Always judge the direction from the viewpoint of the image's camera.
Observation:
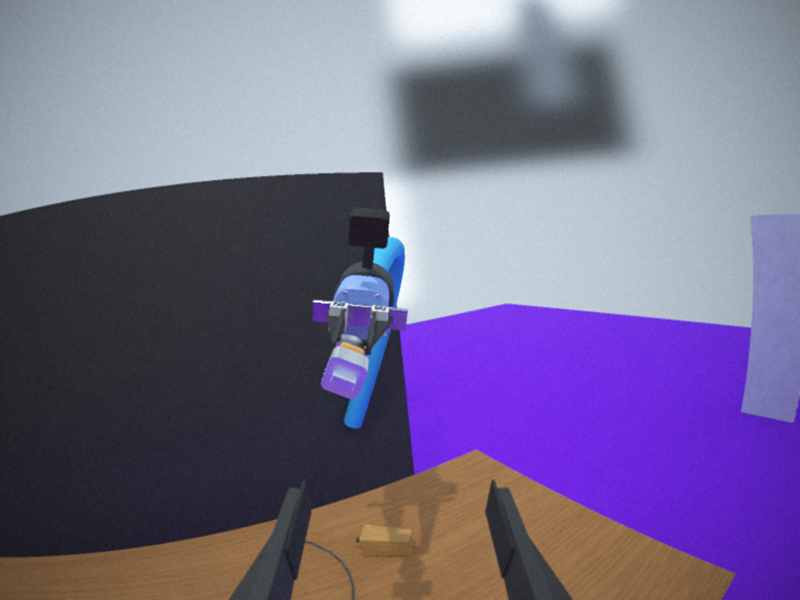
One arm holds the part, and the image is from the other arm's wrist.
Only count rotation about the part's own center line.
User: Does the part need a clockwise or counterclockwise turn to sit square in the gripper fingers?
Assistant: Counterclockwise
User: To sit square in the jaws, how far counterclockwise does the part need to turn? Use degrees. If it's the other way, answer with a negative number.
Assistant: +16.9
